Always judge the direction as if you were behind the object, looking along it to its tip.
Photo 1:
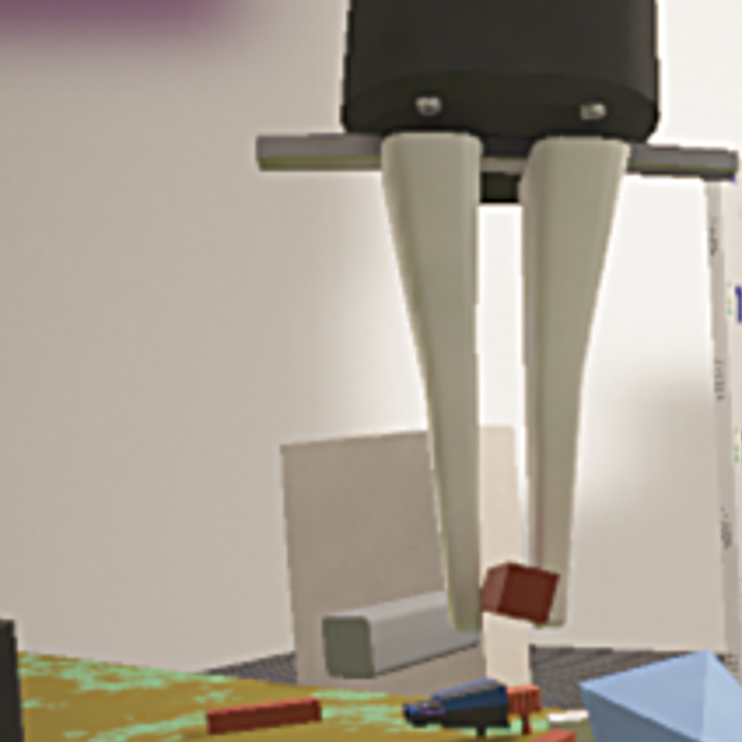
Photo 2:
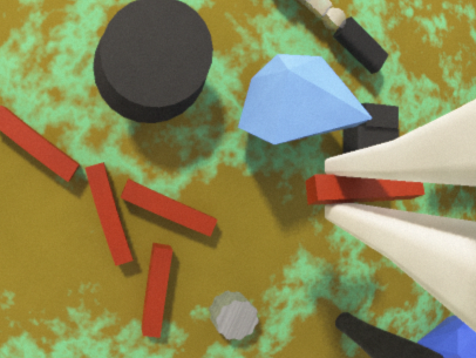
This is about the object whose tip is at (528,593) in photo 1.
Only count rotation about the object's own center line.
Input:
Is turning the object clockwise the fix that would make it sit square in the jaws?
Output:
Yes
